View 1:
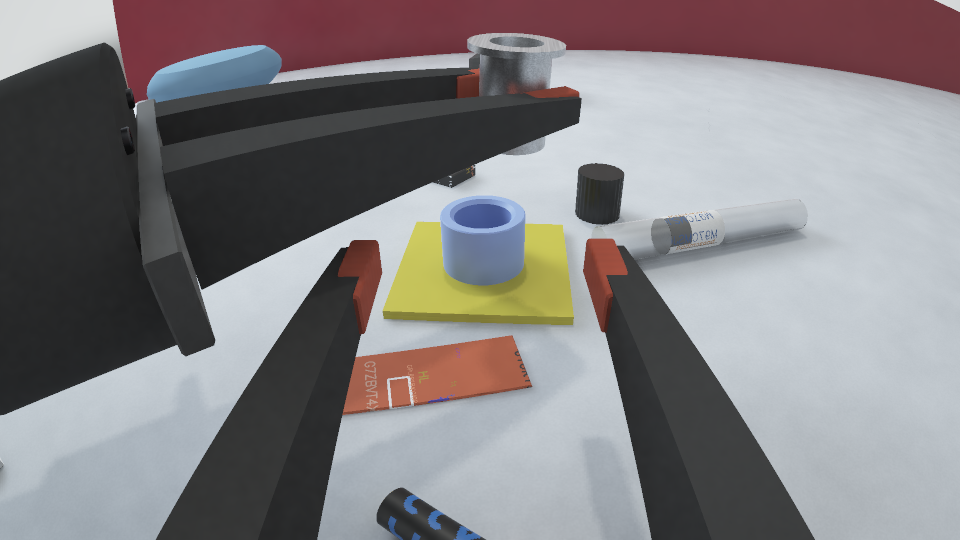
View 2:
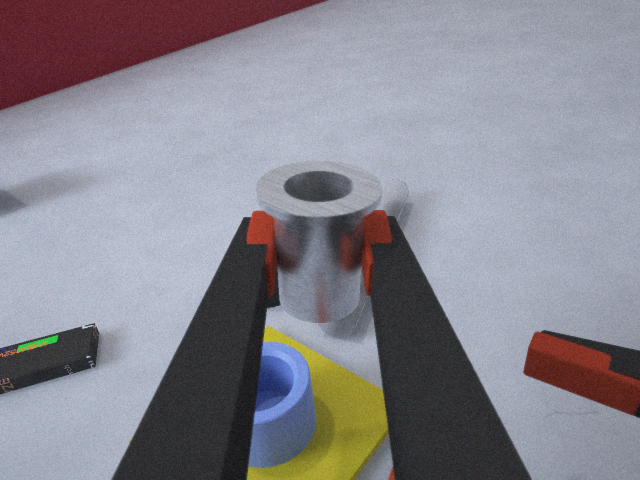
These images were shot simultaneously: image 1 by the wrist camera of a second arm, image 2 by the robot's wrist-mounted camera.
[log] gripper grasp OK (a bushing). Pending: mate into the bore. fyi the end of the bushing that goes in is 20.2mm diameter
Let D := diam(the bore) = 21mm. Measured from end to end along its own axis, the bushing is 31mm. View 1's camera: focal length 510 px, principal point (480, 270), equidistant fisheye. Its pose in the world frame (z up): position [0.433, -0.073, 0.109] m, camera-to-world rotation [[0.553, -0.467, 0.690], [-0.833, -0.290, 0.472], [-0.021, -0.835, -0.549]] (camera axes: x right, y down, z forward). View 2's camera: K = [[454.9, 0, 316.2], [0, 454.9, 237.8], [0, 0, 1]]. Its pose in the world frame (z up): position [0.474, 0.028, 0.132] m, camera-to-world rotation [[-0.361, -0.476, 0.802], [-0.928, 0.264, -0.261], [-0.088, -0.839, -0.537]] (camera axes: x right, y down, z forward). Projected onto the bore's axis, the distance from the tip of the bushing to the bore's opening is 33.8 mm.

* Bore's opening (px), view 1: (482, 212)
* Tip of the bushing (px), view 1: (511, 141)
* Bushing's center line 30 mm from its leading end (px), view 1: (516, 43)
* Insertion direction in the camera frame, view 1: [0.02, 0.84, 0.55]
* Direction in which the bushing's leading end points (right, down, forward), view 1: [-0.03, 0.80, 0.60]
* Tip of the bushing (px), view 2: (319, 295)
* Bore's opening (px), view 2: (258, 378)
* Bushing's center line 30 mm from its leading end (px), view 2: (318, 188)
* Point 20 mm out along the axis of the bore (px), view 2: (247, 329)
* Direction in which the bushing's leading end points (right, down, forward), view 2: [0.01, 0.84, 0.54]
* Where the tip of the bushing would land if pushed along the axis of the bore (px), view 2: (329, 384)
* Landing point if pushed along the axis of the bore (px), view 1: (510, 239)
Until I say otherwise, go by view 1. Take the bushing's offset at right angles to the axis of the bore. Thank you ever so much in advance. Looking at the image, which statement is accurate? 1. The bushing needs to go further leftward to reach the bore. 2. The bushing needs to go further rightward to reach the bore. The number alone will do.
1
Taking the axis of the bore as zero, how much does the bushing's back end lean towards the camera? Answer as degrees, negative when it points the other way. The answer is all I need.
3.6
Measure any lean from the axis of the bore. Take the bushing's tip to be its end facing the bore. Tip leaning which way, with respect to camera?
Away from the camera.
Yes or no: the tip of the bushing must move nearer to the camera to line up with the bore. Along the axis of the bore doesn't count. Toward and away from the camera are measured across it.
No
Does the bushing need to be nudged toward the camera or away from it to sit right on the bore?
Away from it
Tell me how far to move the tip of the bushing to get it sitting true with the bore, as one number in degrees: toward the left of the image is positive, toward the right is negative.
-2.8°
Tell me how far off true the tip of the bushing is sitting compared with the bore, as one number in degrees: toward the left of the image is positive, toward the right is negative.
2.8°
